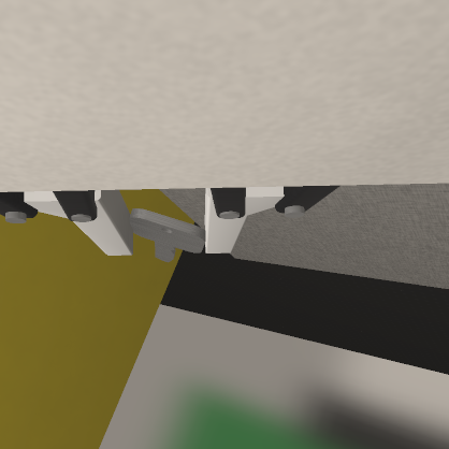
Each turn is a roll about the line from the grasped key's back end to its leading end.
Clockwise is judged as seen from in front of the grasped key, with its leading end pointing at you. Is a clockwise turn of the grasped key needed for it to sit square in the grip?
Yes

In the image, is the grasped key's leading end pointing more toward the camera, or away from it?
Away

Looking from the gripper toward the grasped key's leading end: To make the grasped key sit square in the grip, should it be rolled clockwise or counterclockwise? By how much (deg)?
Counterclockwise, 18 degrees
